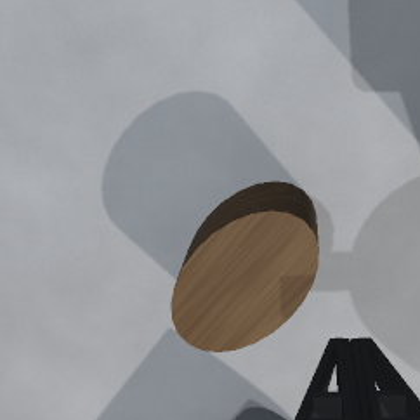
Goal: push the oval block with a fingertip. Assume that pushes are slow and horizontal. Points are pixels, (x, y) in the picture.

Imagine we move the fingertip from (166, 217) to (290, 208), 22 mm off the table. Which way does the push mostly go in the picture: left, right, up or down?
right

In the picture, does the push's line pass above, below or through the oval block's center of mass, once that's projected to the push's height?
Above it

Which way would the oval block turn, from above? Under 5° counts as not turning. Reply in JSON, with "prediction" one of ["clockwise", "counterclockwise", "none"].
{"prediction": "clockwise"}
